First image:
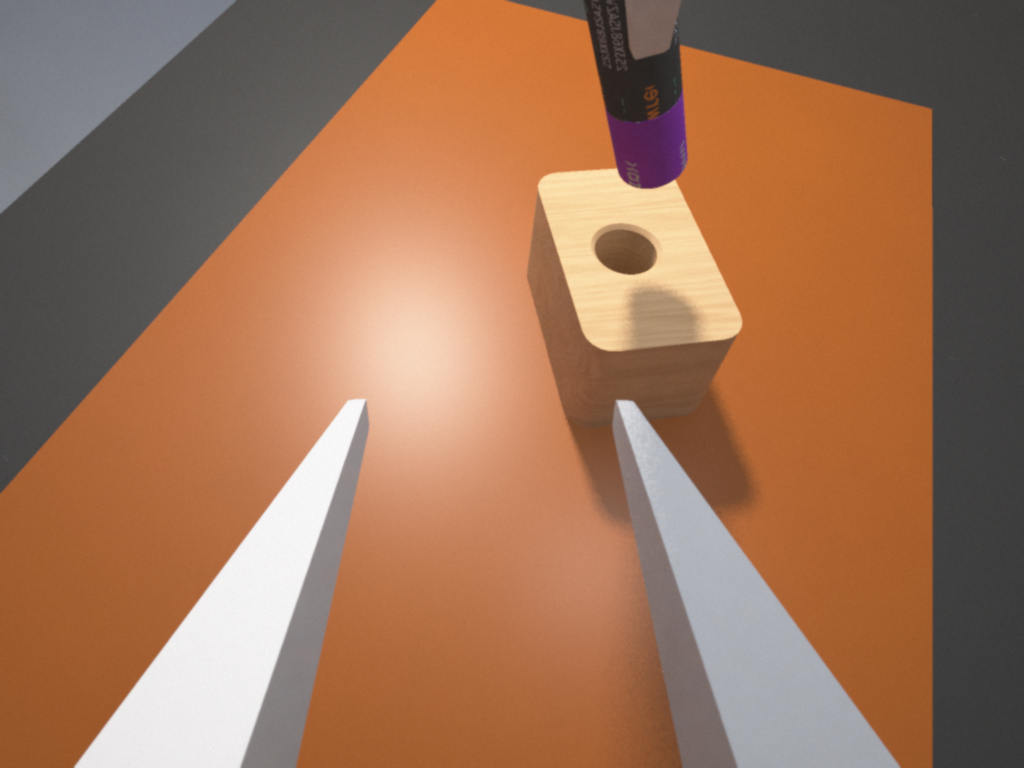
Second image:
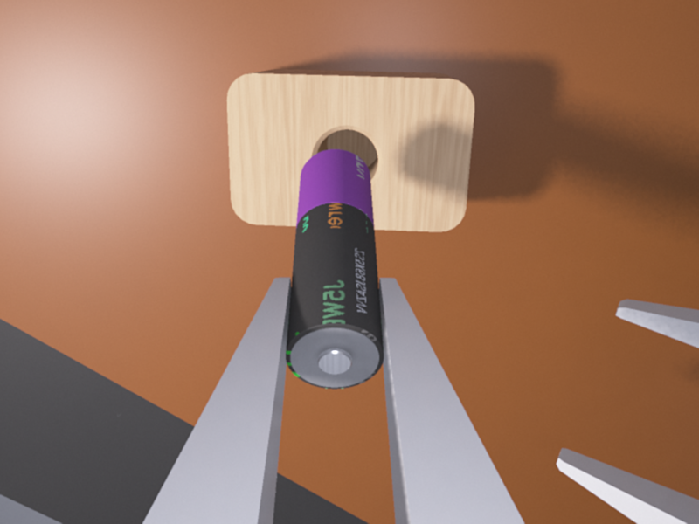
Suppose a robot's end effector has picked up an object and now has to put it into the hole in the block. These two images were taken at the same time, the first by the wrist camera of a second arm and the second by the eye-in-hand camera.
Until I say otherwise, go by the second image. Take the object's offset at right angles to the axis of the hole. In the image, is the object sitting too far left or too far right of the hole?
Left
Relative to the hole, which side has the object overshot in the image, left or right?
Left
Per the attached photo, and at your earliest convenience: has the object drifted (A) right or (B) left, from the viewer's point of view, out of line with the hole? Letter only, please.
B
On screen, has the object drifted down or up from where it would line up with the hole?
Up
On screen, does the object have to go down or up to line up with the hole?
Down
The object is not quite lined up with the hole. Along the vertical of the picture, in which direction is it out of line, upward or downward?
Upward
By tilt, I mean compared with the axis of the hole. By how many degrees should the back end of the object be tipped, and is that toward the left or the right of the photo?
4.3°, toward the left.
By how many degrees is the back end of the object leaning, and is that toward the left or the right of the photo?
4.3°, toward the right.
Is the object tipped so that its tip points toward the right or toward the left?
Its tip points toward the left.
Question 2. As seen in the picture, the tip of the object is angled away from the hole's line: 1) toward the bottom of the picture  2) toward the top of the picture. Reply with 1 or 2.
2
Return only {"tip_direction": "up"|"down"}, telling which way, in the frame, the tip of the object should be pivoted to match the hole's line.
{"tip_direction": "down"}
